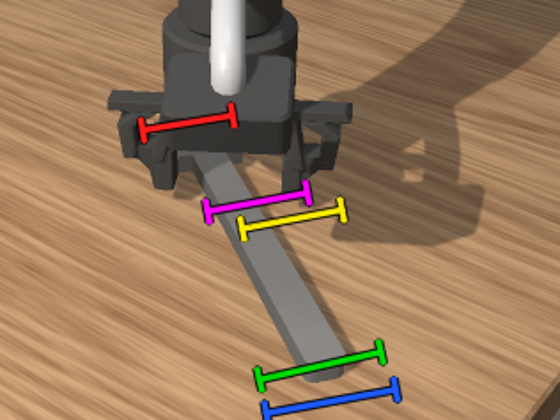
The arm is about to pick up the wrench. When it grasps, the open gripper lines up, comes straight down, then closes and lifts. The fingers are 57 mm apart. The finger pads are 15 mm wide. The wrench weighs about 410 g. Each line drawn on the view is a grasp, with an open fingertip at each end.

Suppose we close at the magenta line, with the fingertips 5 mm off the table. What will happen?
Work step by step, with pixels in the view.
Open fingertips: (207, 211) and (307, 192)
Way in: clear.
The fingers overlap it by 6 mm from their tips.
Width at the pads: 18 mm
Once gripped, the pads press on it head-on.
Weight: about 410 g
Center of mass: (240, 216), 10 mm horizontally from the middle of where it's gripped
The pads can hold that.
Answer: It's held firmly, and lifts cleanly.
